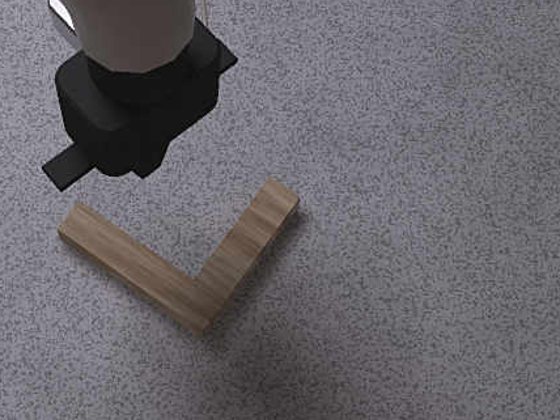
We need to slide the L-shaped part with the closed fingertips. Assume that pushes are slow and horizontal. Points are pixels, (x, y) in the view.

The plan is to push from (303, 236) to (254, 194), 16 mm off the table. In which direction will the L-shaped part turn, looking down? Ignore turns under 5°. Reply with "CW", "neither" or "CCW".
CCW
